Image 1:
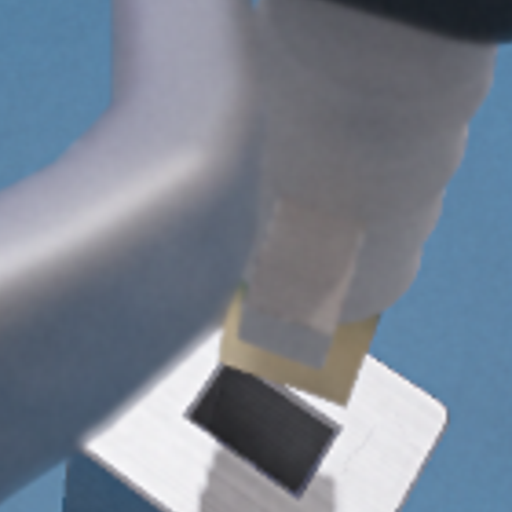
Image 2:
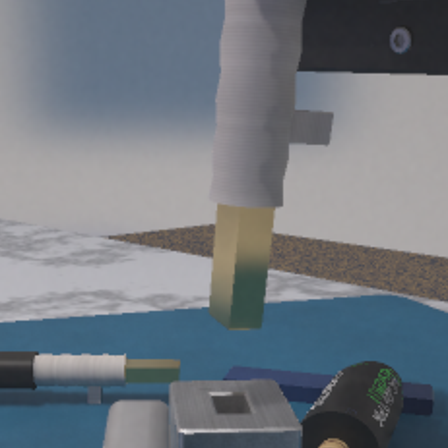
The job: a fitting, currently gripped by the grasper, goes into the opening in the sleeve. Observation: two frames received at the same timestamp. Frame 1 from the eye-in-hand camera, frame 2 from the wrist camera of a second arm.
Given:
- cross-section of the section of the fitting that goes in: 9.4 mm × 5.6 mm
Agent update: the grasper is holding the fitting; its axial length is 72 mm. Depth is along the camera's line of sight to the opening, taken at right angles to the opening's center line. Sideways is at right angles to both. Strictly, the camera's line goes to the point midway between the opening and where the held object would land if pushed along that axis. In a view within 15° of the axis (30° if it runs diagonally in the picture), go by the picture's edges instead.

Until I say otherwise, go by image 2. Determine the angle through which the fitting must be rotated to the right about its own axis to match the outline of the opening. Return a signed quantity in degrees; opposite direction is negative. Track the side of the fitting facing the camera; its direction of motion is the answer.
-14

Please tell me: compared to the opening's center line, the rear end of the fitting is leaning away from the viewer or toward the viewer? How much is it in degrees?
1 deg toward

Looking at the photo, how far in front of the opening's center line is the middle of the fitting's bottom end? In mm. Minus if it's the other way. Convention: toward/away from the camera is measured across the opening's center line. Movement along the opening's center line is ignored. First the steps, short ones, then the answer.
Image 2: tip at [234, 321], opening at [231, 402]
Image 1: tip at [291, 349], opening at [262, 421]
Let g be the gap along the axis, d the offset away from image 2's camera, and s the offset to the right in image 2
s ≈ 0.0 mm
In image 2 it looks 13.3 mm out along the axis: 0.93 g + 0.36 d = 13.3
In image 1 it looks 0.1 mm across the axis (right is positive): 0.94 d - 0.34 s = 0.1
Solving: g = 14.3 mm, d = 0.1 mm
=> -0.1

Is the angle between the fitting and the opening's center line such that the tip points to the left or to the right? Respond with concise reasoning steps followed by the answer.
Tip at [234, 321]
30 mm back along its center line: [253, 124]
If it were straight, that would be at [241, 123]
The difference has a component of 11.8 px to the right
At about 6.81 px/mm, that's 11.8 / 6.81 = 1.7 mm
Its rear end leans asin(1.7 / 30) = 3° that way, so its tip points to the left
=> Left
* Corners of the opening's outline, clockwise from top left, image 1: [230, 355], [335, 428], [296, 491], [189, 415]
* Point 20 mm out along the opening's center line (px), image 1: [303, 314]
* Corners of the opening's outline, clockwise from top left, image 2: [211, 393], [244, 392], [253, 412], [217, 413]
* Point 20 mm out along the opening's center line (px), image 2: [235, 286]
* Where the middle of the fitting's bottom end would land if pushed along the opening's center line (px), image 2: [231, 402]
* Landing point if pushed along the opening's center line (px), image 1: [264, 422]

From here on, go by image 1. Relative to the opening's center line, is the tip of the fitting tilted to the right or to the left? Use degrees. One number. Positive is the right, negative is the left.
2

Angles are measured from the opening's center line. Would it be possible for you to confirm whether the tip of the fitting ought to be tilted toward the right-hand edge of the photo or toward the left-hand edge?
It ought to be tilted toward the left-hand edge.
